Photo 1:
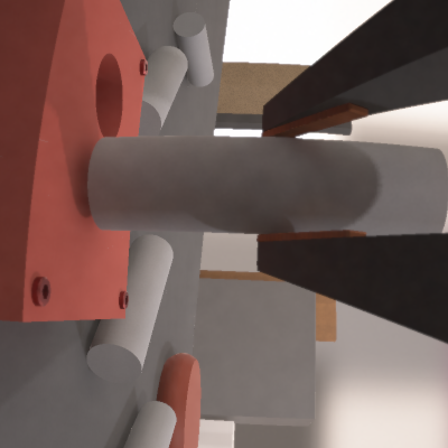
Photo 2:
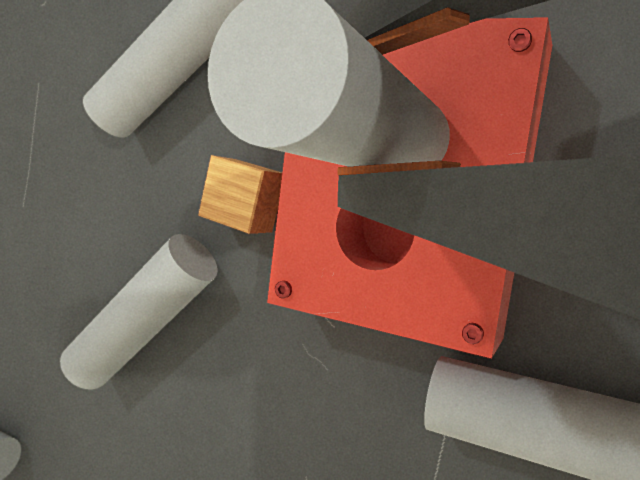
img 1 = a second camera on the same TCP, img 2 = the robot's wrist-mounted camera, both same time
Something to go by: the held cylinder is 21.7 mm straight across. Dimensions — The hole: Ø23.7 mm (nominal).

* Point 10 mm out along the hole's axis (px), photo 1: x=147, y=96
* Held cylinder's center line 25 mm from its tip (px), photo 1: x=211, y=184
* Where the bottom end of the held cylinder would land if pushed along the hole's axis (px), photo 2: x=412, y=139
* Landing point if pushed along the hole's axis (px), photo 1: x=90, y=184
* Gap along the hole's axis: 4 mm
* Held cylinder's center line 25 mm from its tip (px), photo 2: x=380, y=123
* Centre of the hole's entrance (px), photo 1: x=110, y=97

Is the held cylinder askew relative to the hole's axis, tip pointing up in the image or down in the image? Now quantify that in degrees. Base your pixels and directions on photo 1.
0.6° down

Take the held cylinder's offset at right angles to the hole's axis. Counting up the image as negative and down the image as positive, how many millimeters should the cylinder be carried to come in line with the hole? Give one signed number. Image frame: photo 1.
-21 mm

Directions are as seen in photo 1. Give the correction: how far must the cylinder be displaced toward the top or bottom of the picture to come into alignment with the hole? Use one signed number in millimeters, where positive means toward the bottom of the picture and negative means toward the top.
-21 mm

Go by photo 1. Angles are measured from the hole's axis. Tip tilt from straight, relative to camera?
2.4° away from the camera.

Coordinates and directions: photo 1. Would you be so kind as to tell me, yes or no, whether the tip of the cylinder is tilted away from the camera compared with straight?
Yes
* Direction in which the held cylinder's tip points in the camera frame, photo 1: [-1.00, -0.05, 0.08]

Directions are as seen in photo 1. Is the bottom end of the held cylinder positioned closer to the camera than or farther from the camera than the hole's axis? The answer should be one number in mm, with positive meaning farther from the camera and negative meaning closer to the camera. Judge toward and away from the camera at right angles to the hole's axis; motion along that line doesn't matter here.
-16

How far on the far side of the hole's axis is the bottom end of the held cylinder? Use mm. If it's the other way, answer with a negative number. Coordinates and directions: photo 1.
-16
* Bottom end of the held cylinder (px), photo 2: x=408, y=137
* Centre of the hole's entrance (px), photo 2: x=374, y=228
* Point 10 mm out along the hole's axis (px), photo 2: x=361, y=229
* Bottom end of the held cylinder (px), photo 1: x=105, y=183
